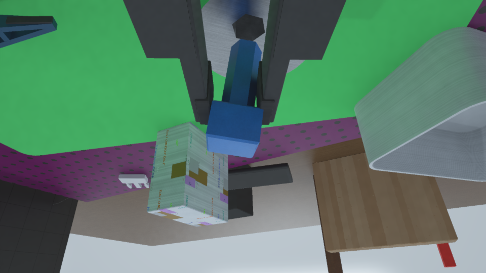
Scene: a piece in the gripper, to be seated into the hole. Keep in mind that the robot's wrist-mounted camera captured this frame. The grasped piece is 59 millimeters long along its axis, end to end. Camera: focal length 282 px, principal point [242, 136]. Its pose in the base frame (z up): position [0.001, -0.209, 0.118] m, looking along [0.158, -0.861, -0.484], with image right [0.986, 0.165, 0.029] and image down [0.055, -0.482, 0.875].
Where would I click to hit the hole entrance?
[248, 28]

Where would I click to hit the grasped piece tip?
[246, 48]

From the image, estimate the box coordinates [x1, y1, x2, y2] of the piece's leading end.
[234, 39, 259, 56]

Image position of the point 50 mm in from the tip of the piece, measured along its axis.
[233, 130]

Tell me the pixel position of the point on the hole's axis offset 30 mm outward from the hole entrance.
[251, 69]

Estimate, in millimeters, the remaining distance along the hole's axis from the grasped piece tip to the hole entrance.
9.5 mm

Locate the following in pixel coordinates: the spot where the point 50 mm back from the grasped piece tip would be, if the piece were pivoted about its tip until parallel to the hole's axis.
[250, 125]

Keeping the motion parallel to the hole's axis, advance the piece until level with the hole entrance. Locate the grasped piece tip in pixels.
[246, 35]

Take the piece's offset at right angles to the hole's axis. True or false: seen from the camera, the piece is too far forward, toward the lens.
False

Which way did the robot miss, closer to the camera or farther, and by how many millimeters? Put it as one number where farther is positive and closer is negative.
+5.0 mm

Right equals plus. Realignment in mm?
1.7 mm

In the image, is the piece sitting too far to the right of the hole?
No

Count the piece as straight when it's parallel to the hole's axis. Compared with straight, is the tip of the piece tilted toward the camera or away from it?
The tip is tilted 7° toward the camera.

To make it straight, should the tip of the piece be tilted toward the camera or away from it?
The tip should be tilted 7° away from the camera.

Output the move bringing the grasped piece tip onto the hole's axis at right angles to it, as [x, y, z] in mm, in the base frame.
[0.6, 5.3, 0.0]

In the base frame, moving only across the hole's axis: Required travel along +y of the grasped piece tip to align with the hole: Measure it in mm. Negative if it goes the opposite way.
5.3

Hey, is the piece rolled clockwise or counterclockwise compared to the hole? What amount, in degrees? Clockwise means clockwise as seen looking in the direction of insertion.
counterclockwise, 12 degrees

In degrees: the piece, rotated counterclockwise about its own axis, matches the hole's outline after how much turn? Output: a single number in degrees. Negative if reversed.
-12

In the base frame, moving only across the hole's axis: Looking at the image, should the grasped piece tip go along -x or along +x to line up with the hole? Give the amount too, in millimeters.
+x, 0.6 mm

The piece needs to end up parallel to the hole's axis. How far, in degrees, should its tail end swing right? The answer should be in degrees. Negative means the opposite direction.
10
